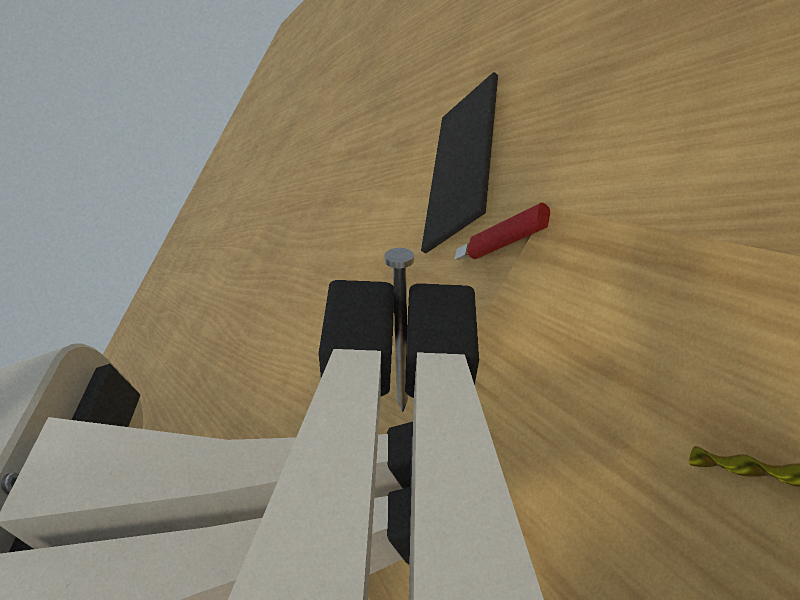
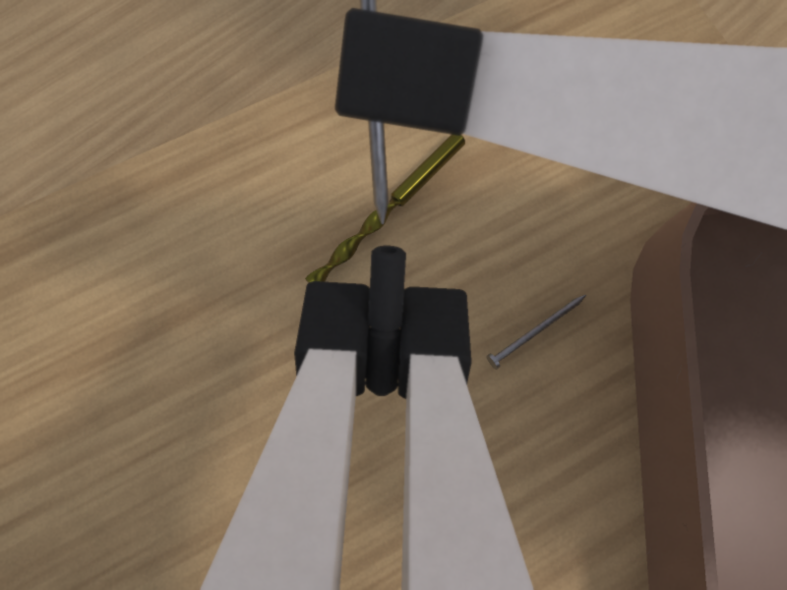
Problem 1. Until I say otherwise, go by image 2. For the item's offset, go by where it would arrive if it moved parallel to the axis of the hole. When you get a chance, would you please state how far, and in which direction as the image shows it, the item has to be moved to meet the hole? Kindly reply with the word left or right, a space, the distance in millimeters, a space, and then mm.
right 1 mm
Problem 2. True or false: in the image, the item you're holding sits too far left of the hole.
True
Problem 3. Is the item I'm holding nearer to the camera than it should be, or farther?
It's nearer than it should be.
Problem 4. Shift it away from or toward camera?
Away
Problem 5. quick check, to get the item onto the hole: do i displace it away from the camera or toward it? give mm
away from the camera, 4 mm
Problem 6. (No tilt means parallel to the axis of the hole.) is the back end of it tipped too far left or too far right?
left
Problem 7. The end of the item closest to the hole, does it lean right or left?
It leans right.
